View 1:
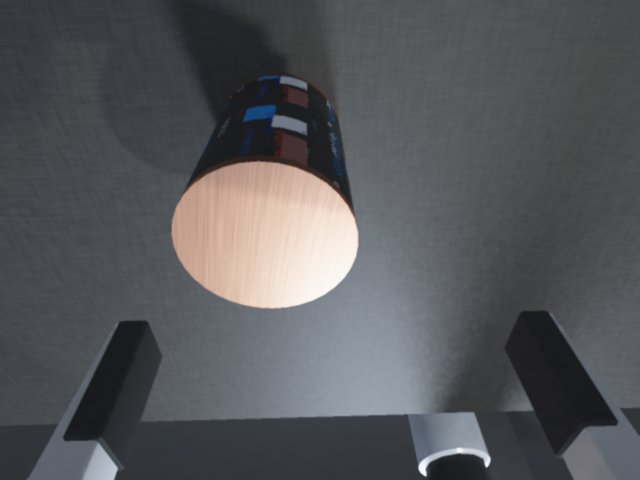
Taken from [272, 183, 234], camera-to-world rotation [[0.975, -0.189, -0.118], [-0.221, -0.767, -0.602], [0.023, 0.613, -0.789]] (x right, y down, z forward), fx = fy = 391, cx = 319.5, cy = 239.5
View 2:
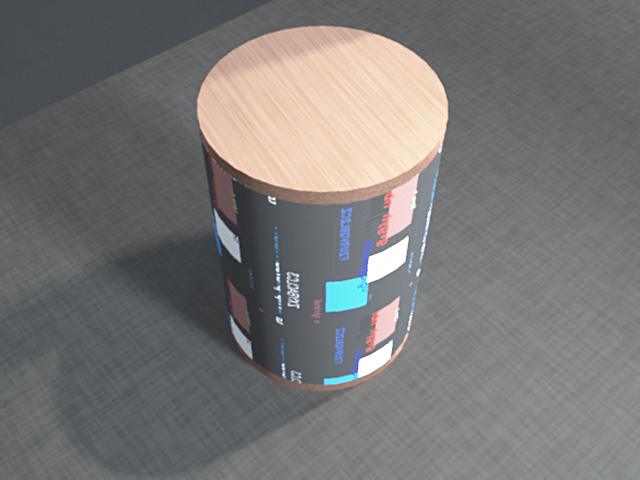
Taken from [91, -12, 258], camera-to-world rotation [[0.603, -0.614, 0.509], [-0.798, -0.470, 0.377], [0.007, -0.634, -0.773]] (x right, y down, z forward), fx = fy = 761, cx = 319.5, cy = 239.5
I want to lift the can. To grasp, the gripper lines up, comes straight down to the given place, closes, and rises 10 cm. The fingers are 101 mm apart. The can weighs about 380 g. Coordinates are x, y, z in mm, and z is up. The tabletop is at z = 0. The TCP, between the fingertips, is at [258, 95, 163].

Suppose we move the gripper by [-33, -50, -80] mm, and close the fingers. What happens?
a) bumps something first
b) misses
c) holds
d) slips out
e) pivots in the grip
b

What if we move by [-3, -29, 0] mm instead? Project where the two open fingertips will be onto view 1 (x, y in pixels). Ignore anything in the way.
[190, 394] and [495, 386]

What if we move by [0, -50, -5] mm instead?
[224, 410] and [495, 403]
